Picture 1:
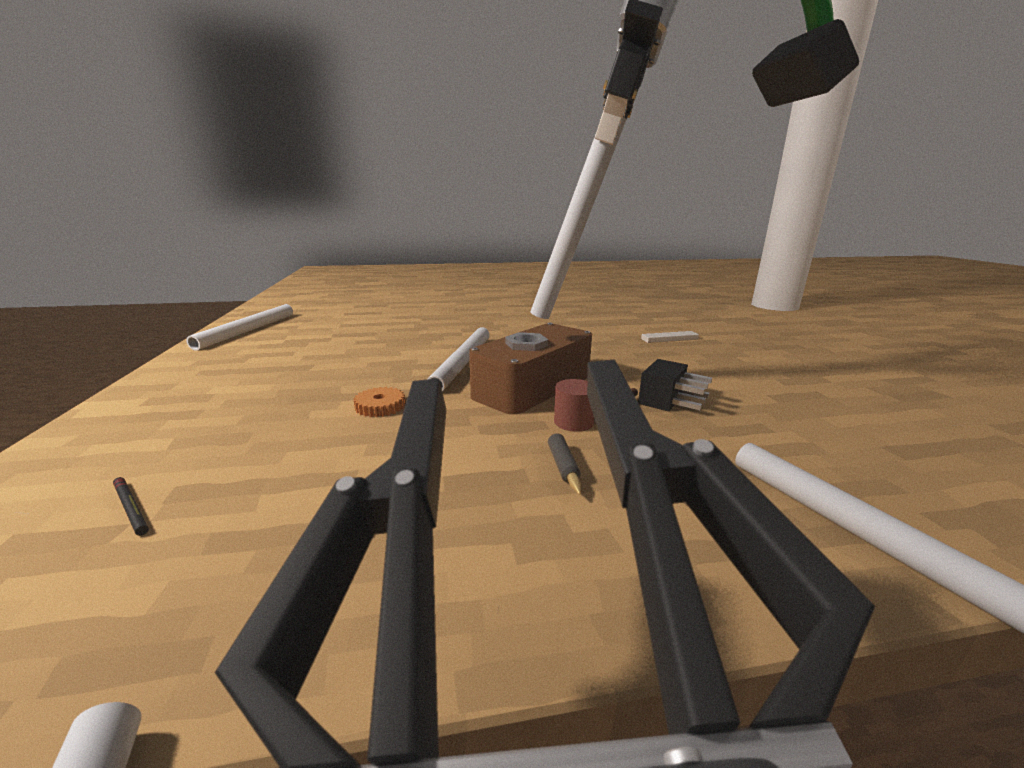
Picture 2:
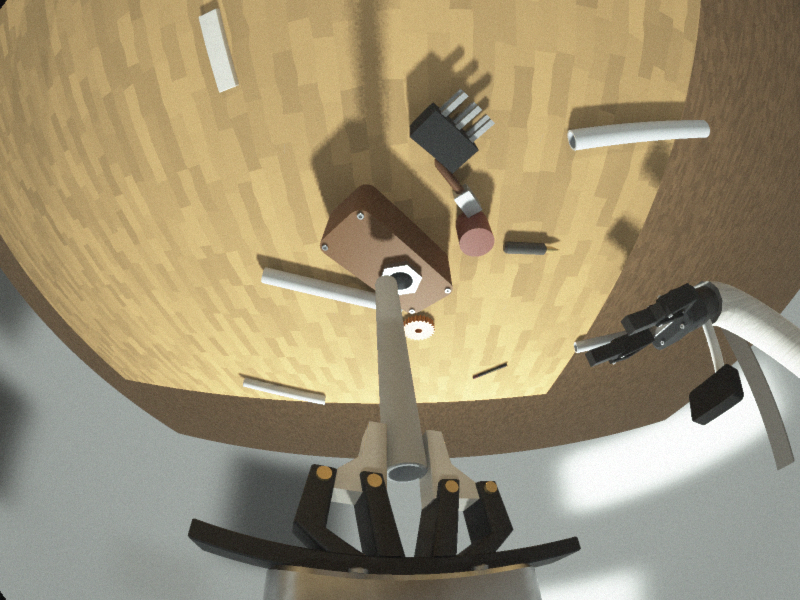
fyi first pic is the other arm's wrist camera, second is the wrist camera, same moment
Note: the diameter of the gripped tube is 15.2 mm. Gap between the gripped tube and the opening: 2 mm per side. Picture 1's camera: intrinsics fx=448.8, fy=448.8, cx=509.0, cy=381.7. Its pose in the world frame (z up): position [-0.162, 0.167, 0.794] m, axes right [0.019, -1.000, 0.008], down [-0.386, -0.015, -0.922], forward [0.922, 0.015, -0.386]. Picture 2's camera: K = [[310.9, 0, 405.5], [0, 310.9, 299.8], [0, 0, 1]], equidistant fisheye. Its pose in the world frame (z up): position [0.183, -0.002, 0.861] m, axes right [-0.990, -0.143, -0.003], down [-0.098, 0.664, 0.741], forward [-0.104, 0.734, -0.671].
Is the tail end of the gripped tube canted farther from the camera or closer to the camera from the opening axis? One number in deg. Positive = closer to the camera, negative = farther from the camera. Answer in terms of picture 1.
3
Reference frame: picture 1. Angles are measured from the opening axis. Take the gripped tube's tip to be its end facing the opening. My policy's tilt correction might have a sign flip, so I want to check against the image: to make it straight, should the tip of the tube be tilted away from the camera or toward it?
The tip should be tilted toward the camera.
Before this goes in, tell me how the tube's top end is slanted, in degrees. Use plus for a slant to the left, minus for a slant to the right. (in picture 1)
-18°
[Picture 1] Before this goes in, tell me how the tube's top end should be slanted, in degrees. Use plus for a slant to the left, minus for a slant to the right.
+18°
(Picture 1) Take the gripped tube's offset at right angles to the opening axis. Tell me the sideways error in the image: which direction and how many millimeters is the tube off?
Right, 10 mm
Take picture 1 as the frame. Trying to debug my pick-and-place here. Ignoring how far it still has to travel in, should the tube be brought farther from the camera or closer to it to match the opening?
Closer
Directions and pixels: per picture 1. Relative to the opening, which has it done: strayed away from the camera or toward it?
away
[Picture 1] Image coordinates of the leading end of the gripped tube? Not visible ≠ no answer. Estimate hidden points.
[539, 314]
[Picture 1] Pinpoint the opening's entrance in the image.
[526, 338]
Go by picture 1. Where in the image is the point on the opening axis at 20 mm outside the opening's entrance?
[527, 312]
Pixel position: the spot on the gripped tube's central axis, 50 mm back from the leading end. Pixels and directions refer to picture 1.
[563, 251]
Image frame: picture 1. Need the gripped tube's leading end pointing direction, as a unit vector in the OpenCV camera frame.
[-0.32, 0.85, 0.42]
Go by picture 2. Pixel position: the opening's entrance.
[400, 281]
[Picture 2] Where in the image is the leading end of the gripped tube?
[386, 284]
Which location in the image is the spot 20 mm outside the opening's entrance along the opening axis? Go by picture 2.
[399, 300]
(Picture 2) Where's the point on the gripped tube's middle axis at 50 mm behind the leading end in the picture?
[390, 326]
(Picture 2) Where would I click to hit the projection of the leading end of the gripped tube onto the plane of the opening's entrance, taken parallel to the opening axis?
[387, 269]
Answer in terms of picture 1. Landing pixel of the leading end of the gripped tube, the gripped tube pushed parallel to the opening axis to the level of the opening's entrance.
[539, 334]
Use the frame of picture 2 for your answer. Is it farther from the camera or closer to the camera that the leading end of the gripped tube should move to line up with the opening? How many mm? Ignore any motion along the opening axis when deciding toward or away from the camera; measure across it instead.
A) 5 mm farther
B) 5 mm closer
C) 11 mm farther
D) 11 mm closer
C
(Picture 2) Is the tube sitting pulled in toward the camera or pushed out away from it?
Pulled in toward the camera, 11 mm.
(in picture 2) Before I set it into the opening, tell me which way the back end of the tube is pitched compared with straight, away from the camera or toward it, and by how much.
Toward the camera by 18°
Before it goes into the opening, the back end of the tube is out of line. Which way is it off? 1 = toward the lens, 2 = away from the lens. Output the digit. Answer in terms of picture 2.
1
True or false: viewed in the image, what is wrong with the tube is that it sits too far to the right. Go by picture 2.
False
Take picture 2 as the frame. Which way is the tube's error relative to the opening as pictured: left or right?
Left
